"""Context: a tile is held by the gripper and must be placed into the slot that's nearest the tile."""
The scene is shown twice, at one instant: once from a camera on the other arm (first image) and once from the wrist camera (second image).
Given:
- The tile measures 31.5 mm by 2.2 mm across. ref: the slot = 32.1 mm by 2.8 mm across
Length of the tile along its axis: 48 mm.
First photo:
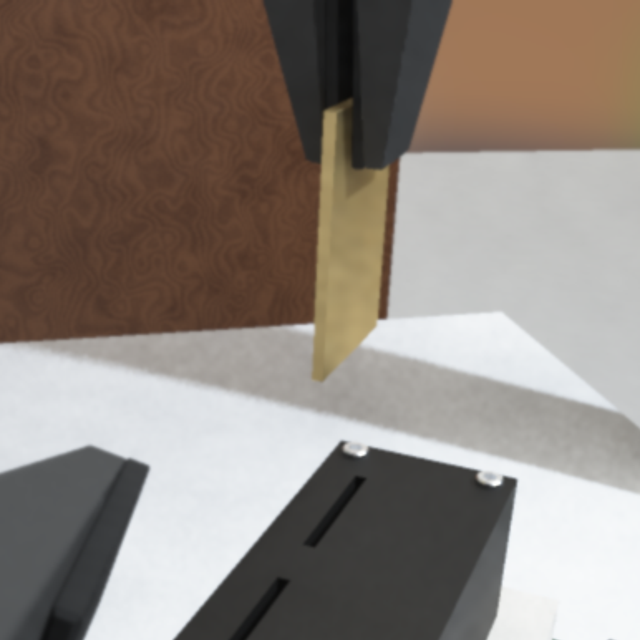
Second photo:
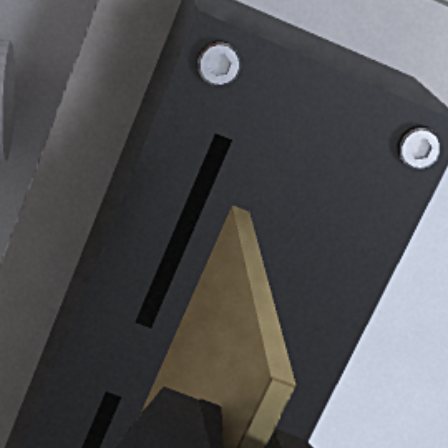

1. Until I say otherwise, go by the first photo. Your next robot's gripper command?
It's lined up and straight, so slide it straight in.
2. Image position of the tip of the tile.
[346, 352]
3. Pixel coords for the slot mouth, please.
[336, 509]
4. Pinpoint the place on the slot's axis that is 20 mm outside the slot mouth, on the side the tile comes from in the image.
[341, 424]
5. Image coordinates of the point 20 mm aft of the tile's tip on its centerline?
[352, 253]
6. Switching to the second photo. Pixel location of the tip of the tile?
[189, 323]
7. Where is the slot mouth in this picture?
[182, 234]
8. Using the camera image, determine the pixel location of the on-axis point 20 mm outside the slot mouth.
[185, 279]
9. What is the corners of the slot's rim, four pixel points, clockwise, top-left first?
[215, 132], [232, 140], [151, 328], [134, 322]
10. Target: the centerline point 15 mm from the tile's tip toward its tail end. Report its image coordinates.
[193, 374]
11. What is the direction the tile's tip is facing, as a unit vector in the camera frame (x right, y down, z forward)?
[-0.04, -0.40, 0.92]
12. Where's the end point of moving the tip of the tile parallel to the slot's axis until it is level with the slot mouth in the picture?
[182, 233]
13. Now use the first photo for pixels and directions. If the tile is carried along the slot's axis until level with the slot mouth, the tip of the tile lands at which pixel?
[336, 509]
